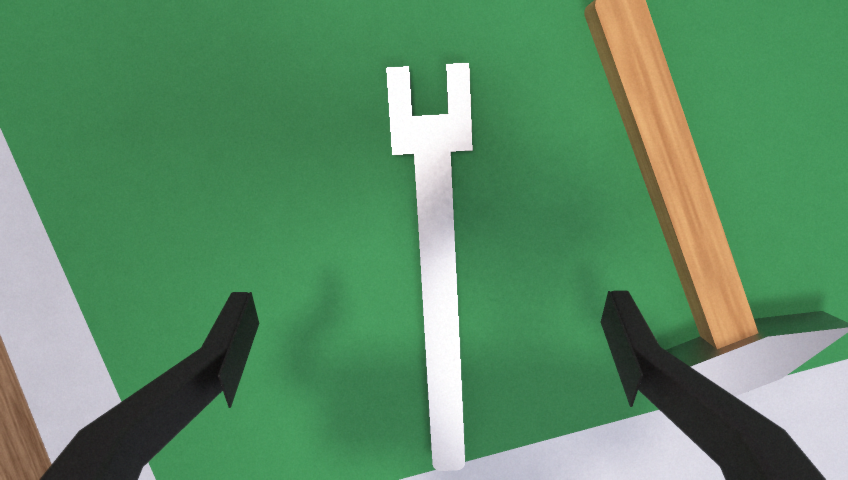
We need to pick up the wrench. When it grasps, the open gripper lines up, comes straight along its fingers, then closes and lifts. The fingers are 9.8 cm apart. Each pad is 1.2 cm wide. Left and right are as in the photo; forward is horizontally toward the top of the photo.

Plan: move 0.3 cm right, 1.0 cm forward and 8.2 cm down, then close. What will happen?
It's held firmly, and lifts cleanly.

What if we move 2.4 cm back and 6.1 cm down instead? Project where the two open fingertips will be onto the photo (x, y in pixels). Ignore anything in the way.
(305, 317) and (553, 316)
